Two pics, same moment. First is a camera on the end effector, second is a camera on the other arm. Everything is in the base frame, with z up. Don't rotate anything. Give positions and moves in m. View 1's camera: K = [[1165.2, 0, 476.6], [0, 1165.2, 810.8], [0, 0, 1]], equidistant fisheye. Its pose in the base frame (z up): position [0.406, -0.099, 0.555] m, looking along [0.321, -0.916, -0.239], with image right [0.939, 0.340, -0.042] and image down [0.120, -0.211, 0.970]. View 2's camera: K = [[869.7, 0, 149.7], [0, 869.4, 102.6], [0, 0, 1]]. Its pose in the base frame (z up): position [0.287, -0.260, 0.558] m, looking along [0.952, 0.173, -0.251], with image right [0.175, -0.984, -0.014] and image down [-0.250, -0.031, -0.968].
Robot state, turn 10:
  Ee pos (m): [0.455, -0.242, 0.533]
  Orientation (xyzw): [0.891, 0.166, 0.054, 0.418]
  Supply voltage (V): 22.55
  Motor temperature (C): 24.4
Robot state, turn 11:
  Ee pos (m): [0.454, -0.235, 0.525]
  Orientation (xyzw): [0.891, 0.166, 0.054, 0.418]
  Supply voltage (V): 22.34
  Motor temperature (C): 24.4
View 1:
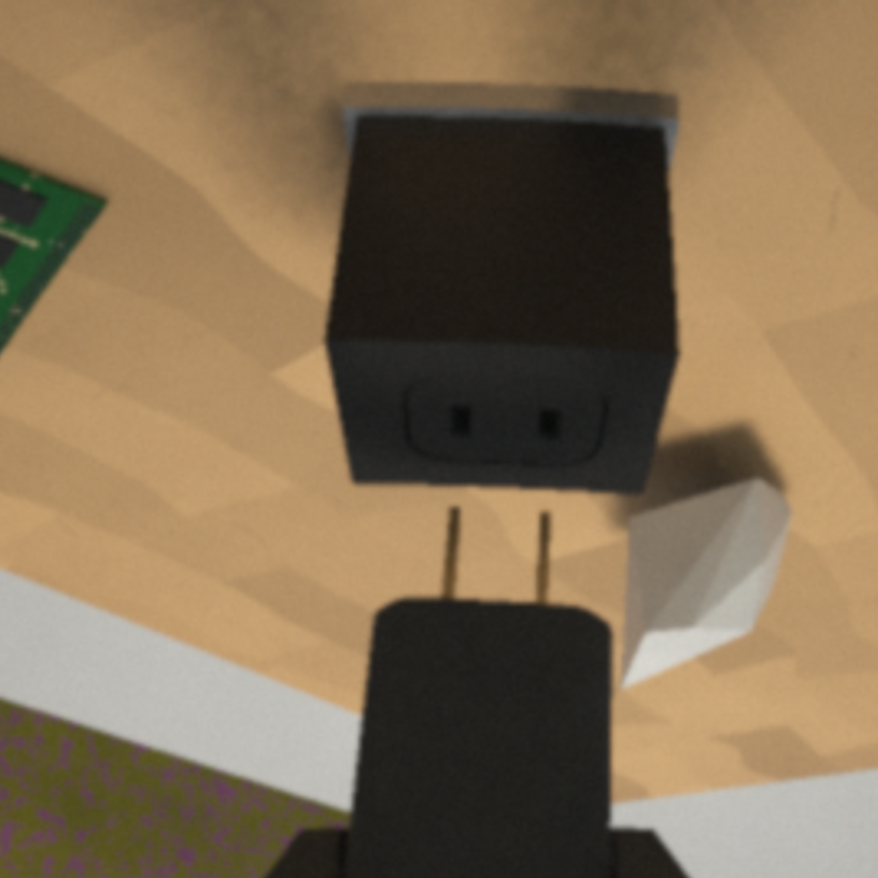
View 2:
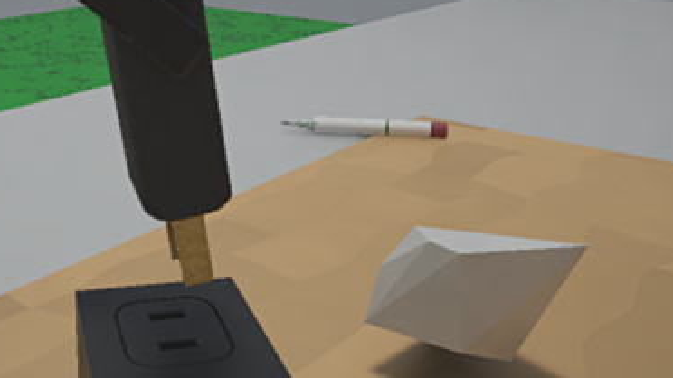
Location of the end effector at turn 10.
[0.455, -0.242, 0.533]
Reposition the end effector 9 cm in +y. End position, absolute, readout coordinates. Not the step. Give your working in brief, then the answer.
Now at [0.454, -0.235, 0.525]
Move by [0.000, 0.090, 0.000]
x: 0.454 + 0.000 = 0.454
y: -0.235 + 0.090 = -0.145
z: 0.525 + 0.000 = 0.525
Final answer: [0.454, -0.145, 0.525]
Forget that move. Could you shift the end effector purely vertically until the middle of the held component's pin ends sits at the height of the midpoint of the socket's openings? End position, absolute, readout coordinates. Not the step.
[0.454, -0.235, 0.511]
